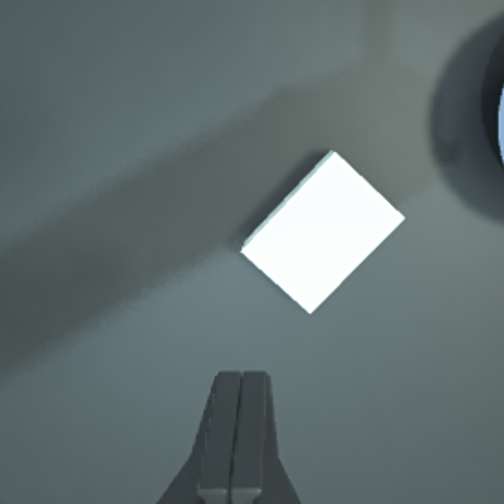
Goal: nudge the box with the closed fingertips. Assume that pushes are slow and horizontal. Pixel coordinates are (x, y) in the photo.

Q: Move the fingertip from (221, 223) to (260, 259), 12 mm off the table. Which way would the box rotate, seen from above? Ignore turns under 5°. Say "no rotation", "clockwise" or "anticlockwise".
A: anticlockwise
